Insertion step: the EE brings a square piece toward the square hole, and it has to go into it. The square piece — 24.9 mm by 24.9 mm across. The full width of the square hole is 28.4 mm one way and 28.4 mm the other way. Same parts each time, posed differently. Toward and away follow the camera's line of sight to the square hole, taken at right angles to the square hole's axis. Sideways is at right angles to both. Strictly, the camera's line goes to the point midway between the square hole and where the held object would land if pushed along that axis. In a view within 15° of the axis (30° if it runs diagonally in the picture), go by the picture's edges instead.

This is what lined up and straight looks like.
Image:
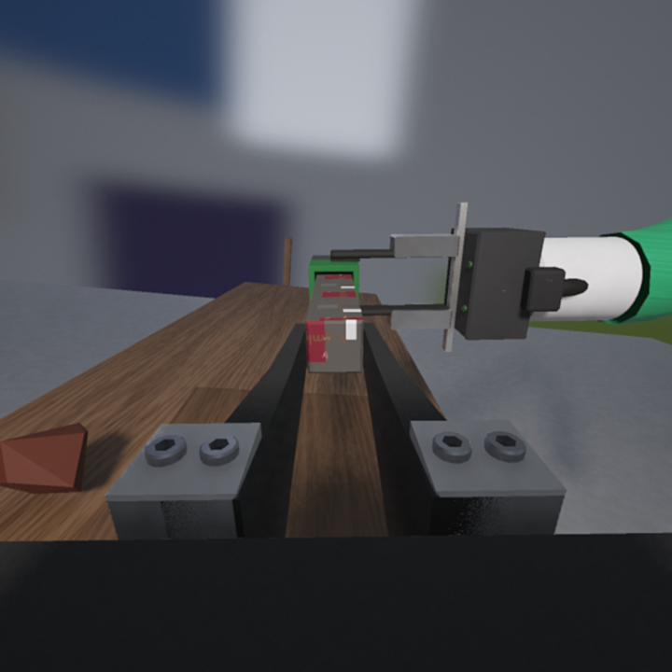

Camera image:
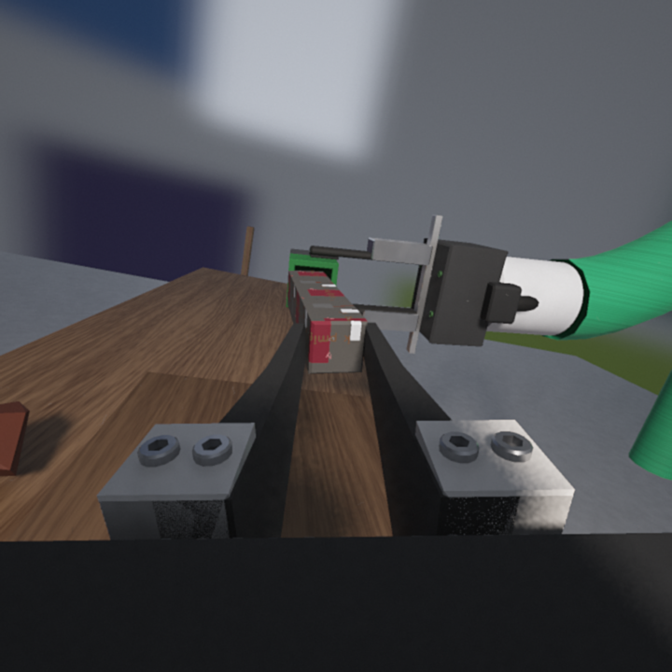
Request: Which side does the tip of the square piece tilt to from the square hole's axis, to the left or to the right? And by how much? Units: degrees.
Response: 6° left
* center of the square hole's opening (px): x=312, y=285

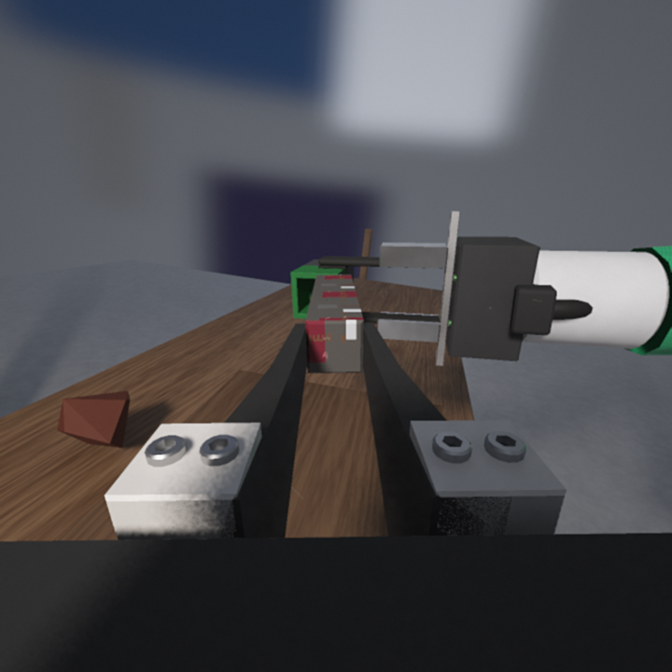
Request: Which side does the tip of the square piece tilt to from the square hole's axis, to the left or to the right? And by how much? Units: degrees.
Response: 14° left
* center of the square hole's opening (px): x=314, y=297

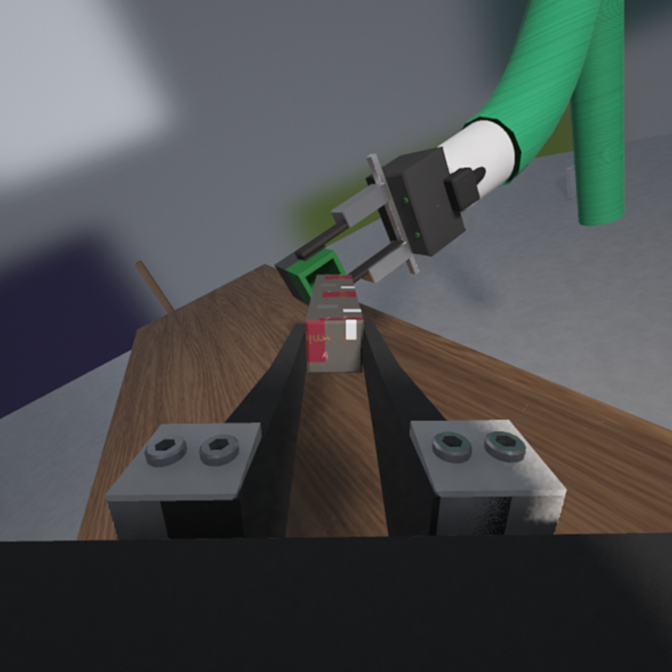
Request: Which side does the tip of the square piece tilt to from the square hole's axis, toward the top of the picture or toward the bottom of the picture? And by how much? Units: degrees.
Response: 11° up
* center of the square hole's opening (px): x=327, y=282

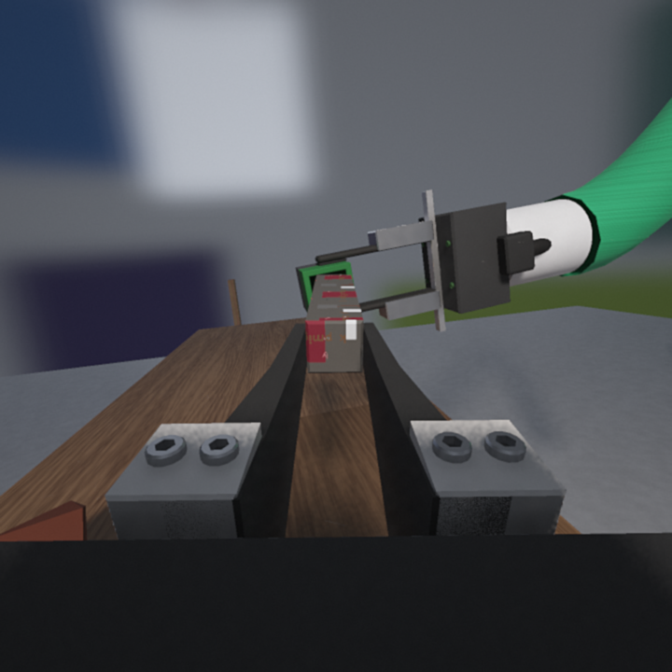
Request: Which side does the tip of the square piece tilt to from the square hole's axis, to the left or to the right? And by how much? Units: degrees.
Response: 11° right
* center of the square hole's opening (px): x=331, y=291

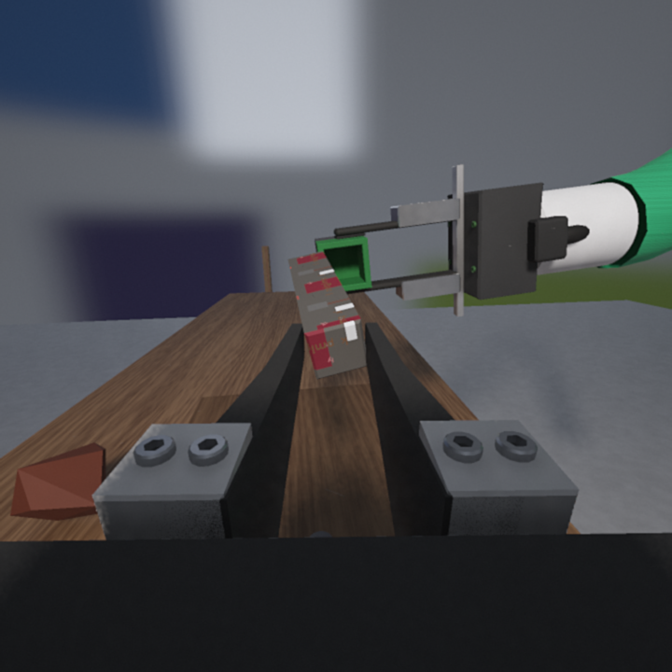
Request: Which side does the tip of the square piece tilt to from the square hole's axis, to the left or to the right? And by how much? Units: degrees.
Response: 5° left
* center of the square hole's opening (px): x=345, y=266

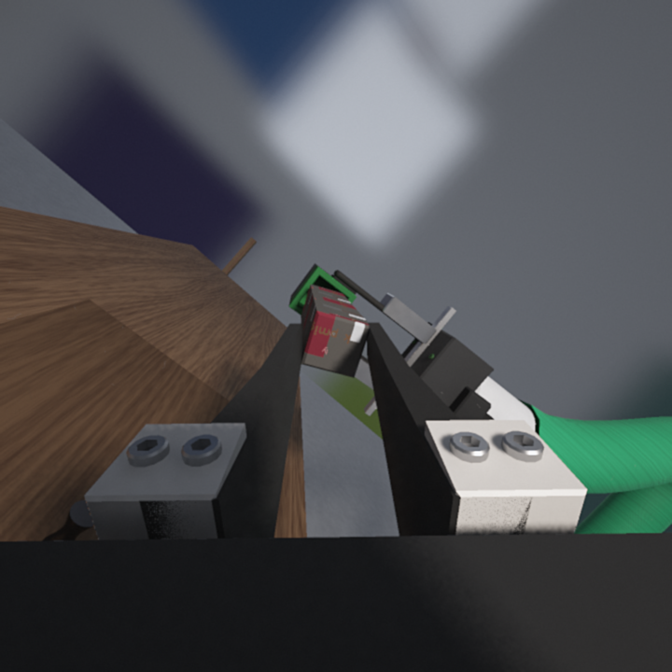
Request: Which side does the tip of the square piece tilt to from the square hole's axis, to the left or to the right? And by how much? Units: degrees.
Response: 0°
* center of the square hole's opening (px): x=323, y=301

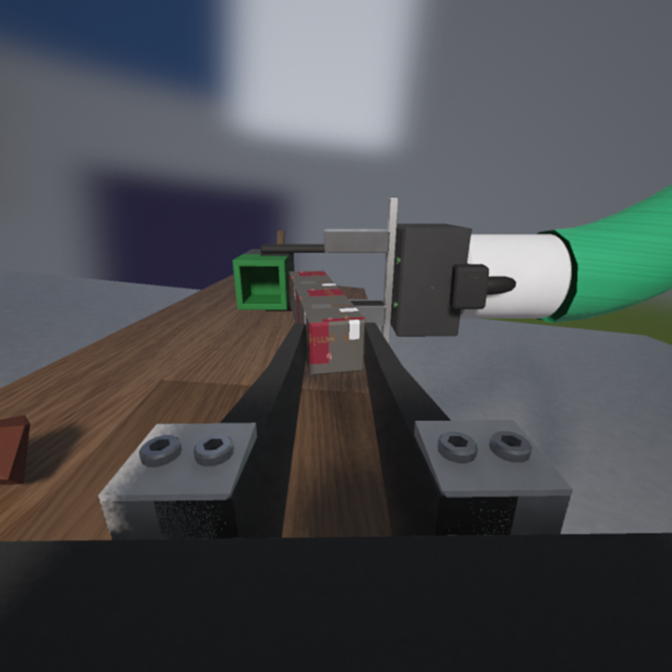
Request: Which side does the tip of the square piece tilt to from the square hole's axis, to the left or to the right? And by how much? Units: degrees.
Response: 10° left
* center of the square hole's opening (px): x=260, y=285
